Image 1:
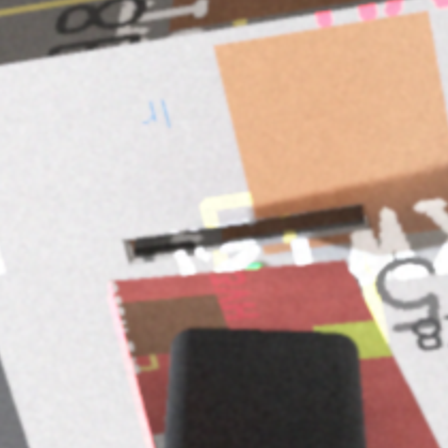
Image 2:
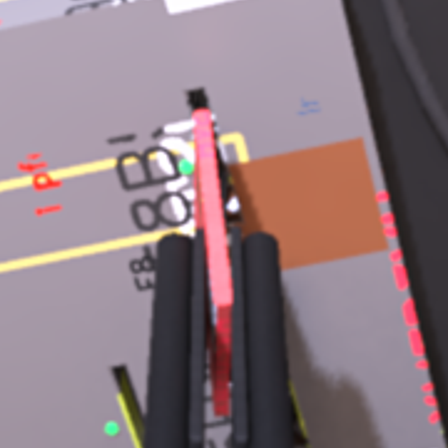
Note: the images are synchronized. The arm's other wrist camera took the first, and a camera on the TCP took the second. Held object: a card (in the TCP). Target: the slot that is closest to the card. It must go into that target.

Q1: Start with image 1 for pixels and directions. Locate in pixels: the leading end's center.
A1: (228, 277)

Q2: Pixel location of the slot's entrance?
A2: (246, 234)

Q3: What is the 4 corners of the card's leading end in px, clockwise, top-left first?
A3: (108, 279), (345, 258), (344, 276), (108, 298)

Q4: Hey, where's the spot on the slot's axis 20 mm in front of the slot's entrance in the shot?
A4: (239, 365)

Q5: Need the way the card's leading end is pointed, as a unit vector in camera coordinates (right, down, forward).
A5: [-0.21, -0.32, 0.92]

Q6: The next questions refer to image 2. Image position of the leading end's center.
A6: (201, 168)

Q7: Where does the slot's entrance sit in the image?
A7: (215, 160)

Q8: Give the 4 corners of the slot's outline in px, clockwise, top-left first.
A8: (186, 93), (203, 89), (242, 223), (226, 227)

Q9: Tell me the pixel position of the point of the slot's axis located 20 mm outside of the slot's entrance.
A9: (214, 244)

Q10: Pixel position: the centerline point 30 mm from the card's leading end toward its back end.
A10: (221, 348)

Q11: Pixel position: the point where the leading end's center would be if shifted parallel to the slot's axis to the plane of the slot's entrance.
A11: (201, 151)

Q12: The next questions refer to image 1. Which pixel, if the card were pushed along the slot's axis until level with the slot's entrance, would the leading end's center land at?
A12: (230, 250)

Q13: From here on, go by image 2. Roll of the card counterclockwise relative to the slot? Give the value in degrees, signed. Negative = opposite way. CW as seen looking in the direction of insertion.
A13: -13.8

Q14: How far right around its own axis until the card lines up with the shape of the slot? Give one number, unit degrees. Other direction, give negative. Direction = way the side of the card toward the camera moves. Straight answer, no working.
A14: -13.8

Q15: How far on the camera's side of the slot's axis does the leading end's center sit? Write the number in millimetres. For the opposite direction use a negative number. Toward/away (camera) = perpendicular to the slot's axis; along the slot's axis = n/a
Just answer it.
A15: 2

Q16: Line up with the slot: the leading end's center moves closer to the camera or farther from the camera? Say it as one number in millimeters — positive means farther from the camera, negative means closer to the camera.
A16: 2

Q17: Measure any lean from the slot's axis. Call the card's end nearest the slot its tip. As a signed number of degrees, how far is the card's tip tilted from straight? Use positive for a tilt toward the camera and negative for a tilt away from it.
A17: +13.8°

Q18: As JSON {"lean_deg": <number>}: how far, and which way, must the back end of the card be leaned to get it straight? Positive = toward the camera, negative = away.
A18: {"lean_deg": 13.8}

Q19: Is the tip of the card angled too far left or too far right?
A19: Too far left

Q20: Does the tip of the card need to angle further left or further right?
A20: Further right

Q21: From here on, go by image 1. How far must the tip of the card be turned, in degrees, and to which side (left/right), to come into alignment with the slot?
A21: 13.8 degrees, right

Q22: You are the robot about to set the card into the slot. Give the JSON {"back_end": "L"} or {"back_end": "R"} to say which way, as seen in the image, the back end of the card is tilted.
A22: {"back_end": "R"}

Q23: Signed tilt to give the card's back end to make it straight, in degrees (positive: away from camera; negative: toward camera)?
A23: +5.9°

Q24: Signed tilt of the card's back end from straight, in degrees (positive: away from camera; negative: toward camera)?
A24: -5.9°
